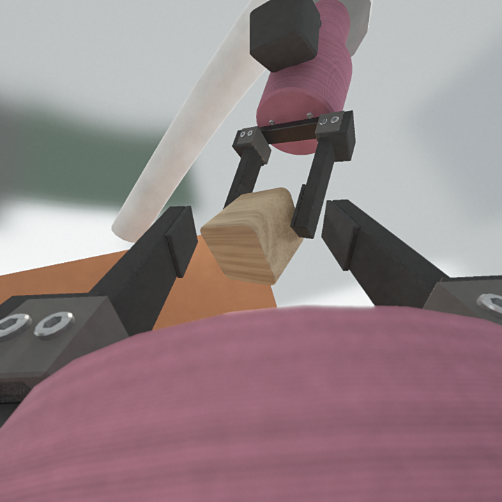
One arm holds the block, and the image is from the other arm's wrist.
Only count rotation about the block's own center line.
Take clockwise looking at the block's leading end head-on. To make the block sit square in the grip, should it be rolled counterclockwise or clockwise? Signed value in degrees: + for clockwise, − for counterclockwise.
10
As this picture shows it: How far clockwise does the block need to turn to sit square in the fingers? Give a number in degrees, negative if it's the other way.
10
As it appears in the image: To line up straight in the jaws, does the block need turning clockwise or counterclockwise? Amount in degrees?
clockwise, 10 deg
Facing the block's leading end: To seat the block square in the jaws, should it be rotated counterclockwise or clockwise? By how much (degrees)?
clockwise, 10 deg
